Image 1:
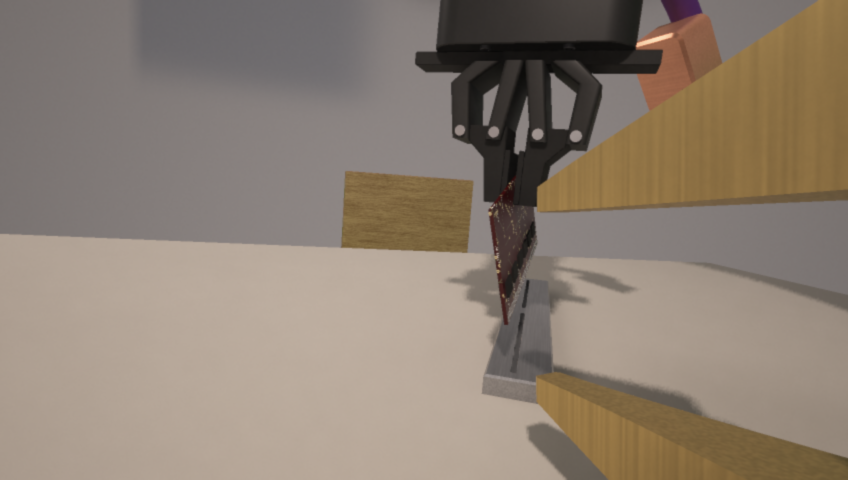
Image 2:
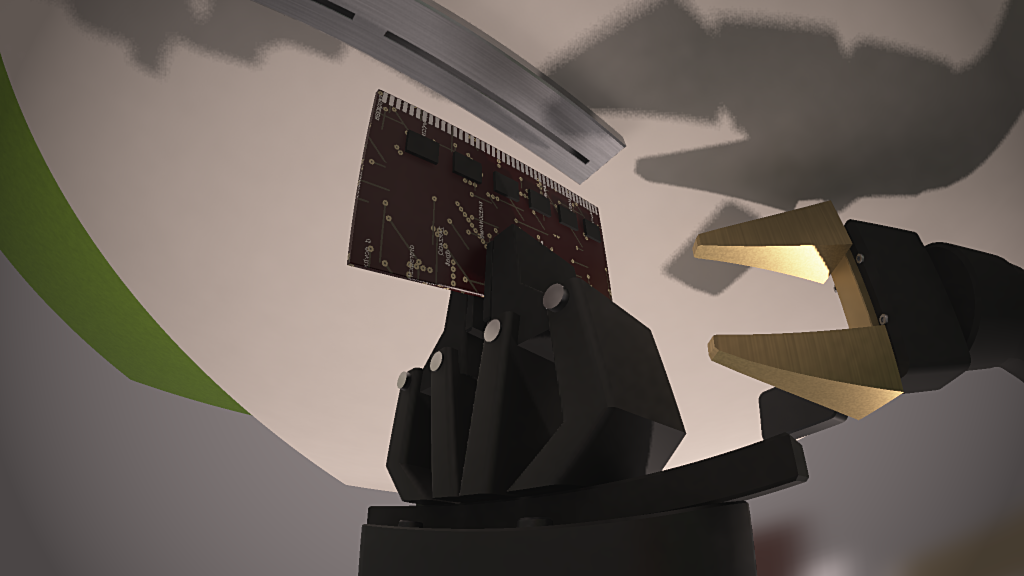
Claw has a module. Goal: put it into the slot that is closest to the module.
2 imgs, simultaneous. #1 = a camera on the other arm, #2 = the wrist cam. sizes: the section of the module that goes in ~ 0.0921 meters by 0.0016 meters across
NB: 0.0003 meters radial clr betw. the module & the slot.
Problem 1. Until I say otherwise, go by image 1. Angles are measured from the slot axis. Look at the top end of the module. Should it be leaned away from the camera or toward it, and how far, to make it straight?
Away from the camera, 13 degrees

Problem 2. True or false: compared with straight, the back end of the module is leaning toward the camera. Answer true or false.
true

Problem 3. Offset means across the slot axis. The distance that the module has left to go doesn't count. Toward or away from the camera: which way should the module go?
Away from the camera

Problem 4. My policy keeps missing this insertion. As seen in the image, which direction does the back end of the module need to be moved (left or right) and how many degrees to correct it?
Right, 11 degrees

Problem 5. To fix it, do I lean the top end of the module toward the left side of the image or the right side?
Right side

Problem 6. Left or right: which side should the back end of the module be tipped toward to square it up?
Right

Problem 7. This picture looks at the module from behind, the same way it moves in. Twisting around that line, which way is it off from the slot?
Clockwise.

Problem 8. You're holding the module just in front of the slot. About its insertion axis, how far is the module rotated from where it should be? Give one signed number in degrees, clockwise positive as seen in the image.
+6°
